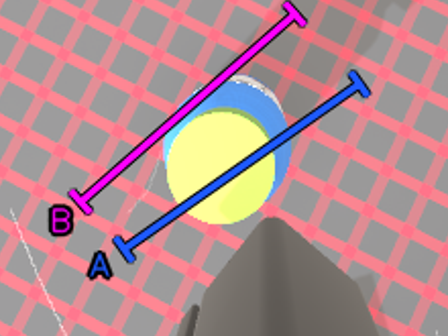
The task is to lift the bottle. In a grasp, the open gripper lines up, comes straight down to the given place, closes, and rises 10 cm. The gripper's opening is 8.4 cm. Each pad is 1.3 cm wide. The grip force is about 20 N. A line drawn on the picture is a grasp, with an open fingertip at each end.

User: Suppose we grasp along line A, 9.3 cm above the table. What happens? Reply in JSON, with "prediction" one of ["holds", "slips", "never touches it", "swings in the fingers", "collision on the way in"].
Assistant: {"prediction": "holds"}
